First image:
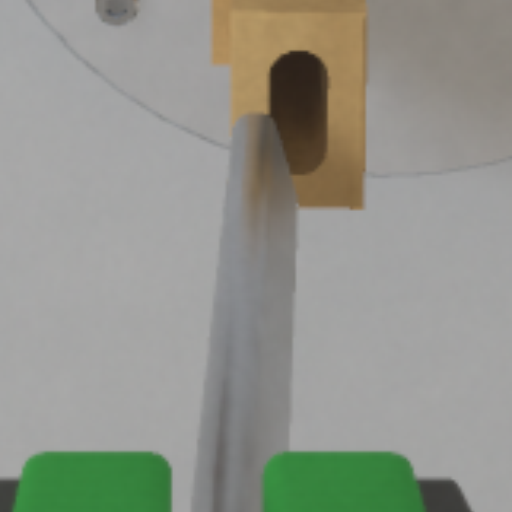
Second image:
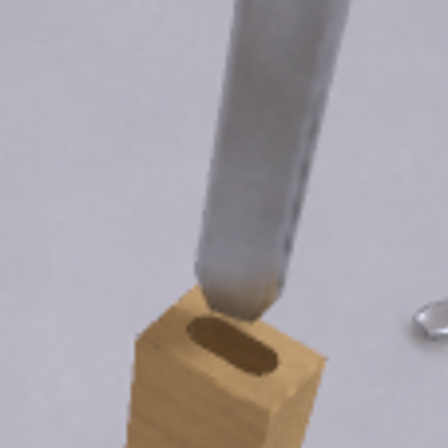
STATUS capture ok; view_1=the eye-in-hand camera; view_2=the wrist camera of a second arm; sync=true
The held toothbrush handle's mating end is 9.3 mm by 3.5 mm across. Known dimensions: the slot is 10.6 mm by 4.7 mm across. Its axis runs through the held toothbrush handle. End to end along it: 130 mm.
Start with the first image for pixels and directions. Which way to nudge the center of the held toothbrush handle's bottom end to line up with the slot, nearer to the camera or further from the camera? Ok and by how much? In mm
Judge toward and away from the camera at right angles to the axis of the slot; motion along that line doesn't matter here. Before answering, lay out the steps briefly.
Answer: The first image: leading end at (266, 145), slot at (298, 113)
The second image: leading end at (232, 310), slot at (232, 344)
Let g be the gap along the axis, d the offset away from the first image's camera, and s the offset to the right in the first image
s ≈ -2.6 mm
In the first image it looks 2.4 mm out along the axis: 0.39 g + 0.92 d + 0.02 s = 2.4
In the second image it looks 3.5 mm out along the axis: 0.71 g + 0.28 d - 0.64 s = 3.5
Solving: g = 1.8 mm, d = 1.9 mm
Final answer: Nearer, 1.9 mm
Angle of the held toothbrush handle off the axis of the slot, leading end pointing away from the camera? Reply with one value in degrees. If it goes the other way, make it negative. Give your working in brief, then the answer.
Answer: If it were straight, the held toothbrush handle would be seen about 24° from end-on
It's seen about 25° from end-on
Its rear end leans 25 - 24 = 1° further from the camera, so its leading end points nearer to the camera
Final answer: -1
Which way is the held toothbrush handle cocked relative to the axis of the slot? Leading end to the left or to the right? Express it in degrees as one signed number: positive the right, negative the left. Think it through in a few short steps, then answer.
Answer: Leading end at (266, 145)
30 mm back along its center line: (252, 342)
If it were straight, that would be at (271, 336)
The difference has a component of 19.3 px to the left
At about 15.41 px/mm, that's 19.3 / 15.41 = 1.3 mm
Its rear end leans asin(1.3 / 30) = 2° that way, so its leading end points to the right
Final answer: 2
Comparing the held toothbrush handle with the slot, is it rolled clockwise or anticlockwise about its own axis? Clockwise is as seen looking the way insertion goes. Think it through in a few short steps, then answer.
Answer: Across its leading end, its midline runs from (253, 148) to (279, 142)
Matched to the slot, that would run from (253, 145) to (280, 146)
So it's rolled about 16° anticlockwise
Final answer: Anticlockwise
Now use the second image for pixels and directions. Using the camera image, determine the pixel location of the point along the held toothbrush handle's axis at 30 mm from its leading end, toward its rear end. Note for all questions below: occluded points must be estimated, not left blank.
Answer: (285, 38)
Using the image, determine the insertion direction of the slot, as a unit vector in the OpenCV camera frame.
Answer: [-0.09, 0.62, 0.78]
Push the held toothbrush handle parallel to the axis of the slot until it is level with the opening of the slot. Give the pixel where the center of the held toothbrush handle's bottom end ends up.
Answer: (230, 323)
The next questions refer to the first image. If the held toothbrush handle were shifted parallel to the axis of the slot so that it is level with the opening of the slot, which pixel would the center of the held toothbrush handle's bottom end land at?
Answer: (266, 136)
